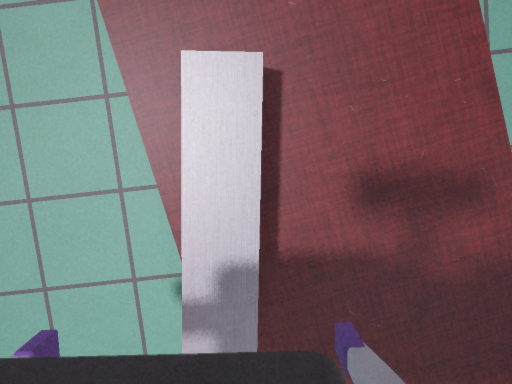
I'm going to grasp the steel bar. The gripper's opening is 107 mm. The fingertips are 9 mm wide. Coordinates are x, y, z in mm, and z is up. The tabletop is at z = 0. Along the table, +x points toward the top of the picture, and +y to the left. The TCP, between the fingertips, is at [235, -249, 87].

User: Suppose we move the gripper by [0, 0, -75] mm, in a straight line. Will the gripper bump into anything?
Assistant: No.
